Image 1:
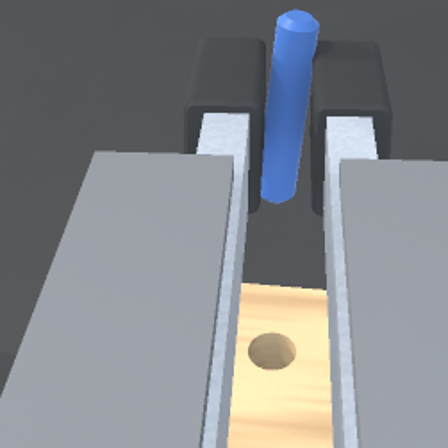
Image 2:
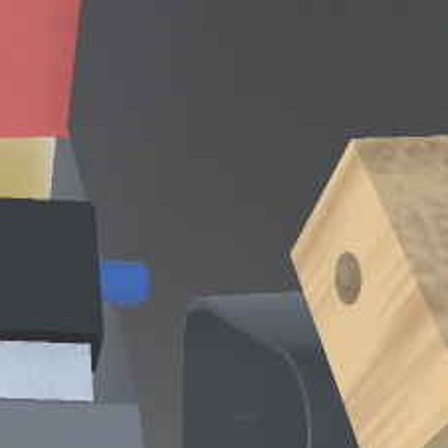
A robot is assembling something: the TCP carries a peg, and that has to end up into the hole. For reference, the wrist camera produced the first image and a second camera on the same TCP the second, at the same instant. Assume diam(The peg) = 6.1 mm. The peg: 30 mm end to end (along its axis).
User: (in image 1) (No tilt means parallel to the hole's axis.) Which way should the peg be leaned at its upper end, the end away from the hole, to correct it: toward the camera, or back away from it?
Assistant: Toward the camera

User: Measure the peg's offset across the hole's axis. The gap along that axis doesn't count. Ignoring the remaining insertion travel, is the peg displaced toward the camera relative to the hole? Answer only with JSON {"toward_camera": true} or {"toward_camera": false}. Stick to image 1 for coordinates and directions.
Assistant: {"toward_camera": false}

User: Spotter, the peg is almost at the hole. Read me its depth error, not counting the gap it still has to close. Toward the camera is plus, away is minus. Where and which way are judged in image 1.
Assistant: -1 mm

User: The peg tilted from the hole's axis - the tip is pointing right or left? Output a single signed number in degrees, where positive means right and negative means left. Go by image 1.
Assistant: -6

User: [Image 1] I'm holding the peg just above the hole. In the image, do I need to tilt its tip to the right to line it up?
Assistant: Yes
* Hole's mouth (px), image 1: [272, 351]
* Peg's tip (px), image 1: [274, 195]
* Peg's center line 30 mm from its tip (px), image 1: [298, 17]
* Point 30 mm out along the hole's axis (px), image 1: [274, 201]
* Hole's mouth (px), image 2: [347, 278]
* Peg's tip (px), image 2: [146, 284]
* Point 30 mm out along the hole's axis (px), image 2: [150, 288]
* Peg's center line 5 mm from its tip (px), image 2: [112, 282]
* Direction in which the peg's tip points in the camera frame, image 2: [0.98, 0.06, 0.17]
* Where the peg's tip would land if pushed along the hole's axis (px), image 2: [345, 274]
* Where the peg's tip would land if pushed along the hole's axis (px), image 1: [272, 347]

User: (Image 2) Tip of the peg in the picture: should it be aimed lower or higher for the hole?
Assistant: higher
